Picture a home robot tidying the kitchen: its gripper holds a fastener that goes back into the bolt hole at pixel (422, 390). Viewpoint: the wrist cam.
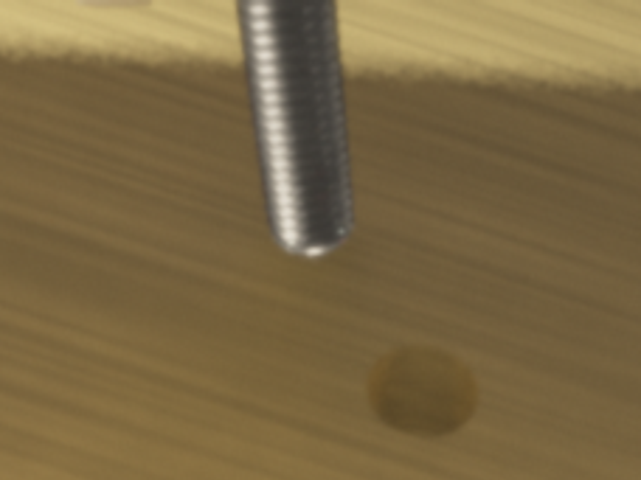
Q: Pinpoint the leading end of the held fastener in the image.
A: (311, 226)
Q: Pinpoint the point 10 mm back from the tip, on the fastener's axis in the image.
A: (288, 24)
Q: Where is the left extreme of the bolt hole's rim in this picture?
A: (366, 385)
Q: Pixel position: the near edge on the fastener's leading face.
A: (308, 258)
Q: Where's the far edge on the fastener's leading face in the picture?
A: (315, 195)
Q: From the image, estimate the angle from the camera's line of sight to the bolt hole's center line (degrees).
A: 38°
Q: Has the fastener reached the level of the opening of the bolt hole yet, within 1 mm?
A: yes
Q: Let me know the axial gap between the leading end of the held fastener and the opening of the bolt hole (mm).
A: 0.4 mm
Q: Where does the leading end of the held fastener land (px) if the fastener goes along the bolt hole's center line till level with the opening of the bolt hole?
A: (311, 232)
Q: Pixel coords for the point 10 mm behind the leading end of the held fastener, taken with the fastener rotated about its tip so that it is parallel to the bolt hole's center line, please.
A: (316, 38)
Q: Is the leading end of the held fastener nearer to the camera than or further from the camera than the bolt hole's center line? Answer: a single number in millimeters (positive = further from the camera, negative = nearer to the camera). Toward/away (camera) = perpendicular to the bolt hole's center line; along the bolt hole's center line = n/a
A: 8.2
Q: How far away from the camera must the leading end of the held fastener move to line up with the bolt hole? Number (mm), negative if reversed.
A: -8.2
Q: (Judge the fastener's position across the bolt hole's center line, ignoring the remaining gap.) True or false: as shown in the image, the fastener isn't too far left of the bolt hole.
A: False
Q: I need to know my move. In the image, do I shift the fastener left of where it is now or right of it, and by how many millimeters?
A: Right of it, 5.5 mm
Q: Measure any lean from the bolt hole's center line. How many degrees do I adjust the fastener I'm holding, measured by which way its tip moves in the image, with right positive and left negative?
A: -6°
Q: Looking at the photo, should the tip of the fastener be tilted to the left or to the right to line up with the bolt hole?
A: To the left.
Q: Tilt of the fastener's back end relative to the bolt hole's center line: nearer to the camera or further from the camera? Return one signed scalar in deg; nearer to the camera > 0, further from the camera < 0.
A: -4
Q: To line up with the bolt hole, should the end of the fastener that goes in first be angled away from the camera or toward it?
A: away
